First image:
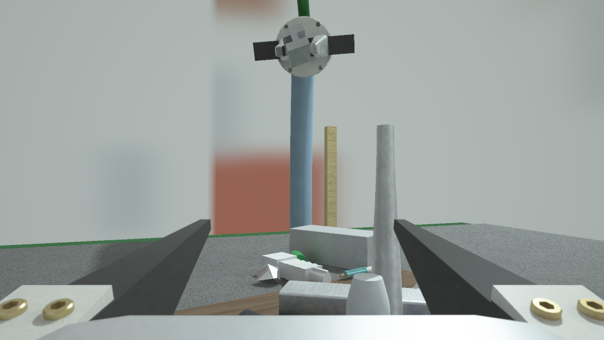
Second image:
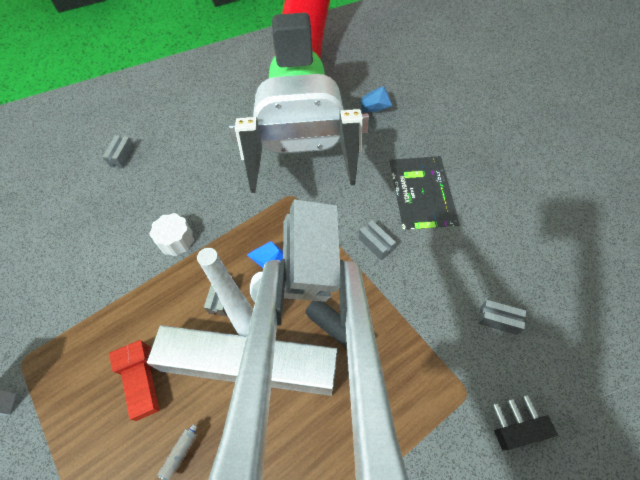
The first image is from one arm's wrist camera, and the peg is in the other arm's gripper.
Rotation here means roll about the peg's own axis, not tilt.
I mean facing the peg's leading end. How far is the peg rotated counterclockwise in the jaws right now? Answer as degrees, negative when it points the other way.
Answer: 16

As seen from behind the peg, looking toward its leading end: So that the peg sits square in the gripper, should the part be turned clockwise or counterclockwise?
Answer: Counterclockwise

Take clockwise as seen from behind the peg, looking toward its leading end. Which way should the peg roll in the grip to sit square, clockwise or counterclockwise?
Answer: Counterclockwise
